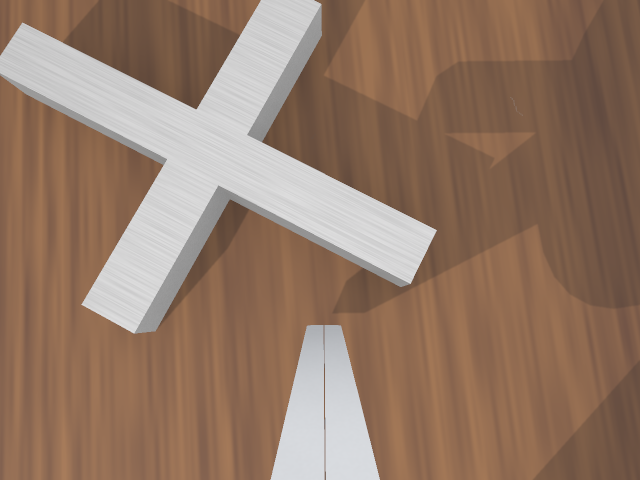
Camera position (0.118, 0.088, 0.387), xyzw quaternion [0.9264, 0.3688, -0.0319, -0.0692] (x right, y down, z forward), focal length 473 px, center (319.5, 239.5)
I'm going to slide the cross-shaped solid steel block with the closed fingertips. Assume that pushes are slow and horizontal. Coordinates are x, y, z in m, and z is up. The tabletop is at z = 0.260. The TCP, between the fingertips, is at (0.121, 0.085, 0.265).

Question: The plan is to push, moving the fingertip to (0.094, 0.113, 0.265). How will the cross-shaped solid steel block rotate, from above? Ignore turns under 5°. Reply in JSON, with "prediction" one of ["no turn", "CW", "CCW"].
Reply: {"prediction": "CCW"}

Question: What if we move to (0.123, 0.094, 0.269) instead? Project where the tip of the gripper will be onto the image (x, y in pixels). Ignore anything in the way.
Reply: (354, 310)
